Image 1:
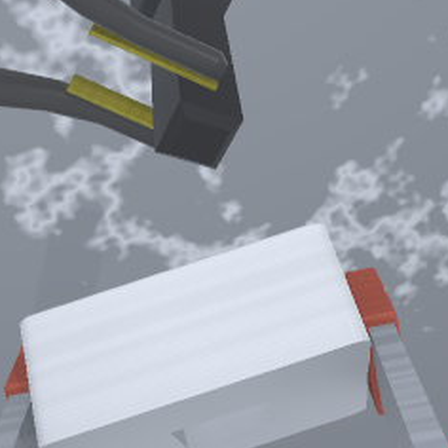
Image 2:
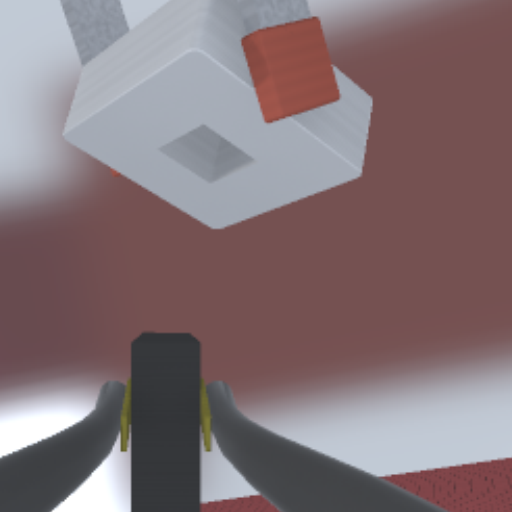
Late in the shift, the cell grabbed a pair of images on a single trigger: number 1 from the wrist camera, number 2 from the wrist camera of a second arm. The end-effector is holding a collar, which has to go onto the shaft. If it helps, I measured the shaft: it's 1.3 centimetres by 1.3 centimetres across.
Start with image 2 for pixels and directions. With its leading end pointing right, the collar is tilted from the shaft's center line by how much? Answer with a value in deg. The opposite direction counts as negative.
-12
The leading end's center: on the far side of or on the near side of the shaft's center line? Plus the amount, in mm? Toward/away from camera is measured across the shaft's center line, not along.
0.5 mm to the far side
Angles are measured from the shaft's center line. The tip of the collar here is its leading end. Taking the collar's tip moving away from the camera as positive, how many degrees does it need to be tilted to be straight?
19°
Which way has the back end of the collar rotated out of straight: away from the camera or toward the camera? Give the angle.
Away from the camera, 19°
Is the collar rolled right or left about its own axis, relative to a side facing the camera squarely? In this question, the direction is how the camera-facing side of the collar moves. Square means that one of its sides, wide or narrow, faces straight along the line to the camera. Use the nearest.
right
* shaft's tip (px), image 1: (199, 142)
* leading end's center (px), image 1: (196, 318)
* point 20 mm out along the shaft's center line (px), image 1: (207, 216)
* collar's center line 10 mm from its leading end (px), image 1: (213, 379)
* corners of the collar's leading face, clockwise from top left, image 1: (14, 319), (323, 218), (331, 316), (101, 392)
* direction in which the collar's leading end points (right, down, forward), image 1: [-0.27, -0.80, 0.53]
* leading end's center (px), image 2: (207, 155)
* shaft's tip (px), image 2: (166, 333)
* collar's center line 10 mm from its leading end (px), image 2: (217, 113)
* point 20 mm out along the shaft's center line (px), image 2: (166, 231)
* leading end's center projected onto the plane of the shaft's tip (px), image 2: (207, 333)
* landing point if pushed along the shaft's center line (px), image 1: (184, 173)
